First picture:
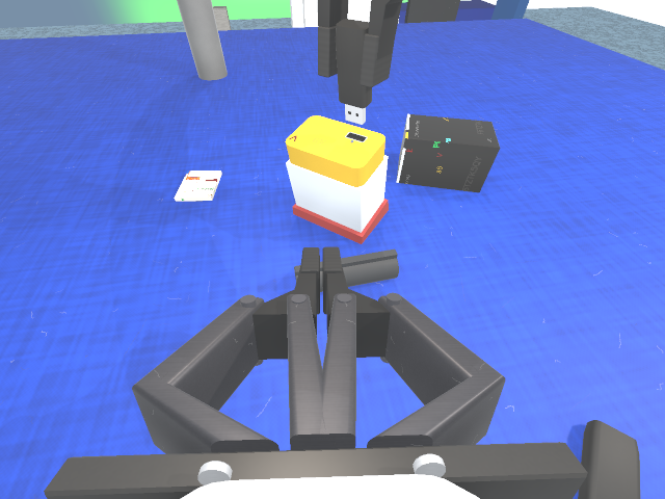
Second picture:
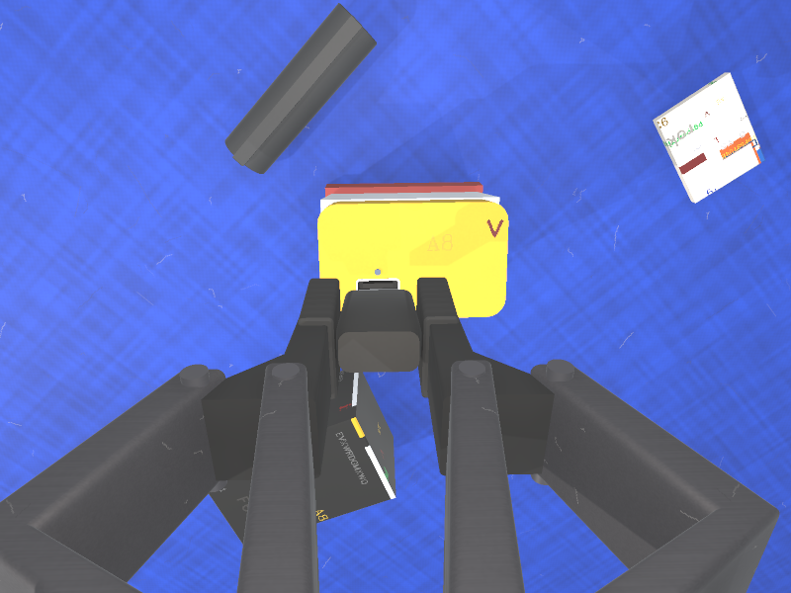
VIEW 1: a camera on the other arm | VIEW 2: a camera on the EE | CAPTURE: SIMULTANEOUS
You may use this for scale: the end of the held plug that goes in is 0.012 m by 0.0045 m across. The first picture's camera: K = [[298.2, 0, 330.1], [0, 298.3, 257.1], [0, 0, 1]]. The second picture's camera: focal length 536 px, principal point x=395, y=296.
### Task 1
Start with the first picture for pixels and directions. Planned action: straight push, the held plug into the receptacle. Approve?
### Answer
Yes. It's lined up and straight, so slide it straight in.
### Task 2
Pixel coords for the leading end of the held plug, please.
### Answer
x=355, y=120
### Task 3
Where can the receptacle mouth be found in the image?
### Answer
x=356, y=137
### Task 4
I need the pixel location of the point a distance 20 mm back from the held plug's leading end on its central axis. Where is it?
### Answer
x=355, y=87
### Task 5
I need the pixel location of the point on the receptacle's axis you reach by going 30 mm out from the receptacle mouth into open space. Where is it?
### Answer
x=355, y=90
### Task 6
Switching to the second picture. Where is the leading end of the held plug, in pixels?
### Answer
x=378, y=296
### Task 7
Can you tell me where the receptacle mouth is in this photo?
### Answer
x=378, y=288
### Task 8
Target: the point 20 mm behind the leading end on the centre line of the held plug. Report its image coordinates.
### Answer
x=378, y=314
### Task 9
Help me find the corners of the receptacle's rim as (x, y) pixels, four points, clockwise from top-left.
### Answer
x=357, y=281, x=397, y=280, x=398, y=296, x=358, y=297
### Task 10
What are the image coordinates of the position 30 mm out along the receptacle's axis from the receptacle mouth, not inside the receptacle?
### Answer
x=377, y=313
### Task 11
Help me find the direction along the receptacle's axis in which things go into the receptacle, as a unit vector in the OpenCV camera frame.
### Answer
[-0.03, -0.23, 0.97]
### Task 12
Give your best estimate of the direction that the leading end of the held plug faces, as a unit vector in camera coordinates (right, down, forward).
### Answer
[-0.03, -0.23, 0.97]
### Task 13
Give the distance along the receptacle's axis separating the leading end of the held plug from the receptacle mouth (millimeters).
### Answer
11 mm
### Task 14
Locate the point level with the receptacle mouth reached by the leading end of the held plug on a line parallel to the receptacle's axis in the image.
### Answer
x=378, y=288
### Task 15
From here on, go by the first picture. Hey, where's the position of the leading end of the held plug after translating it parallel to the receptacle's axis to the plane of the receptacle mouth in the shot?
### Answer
x=355, y=137
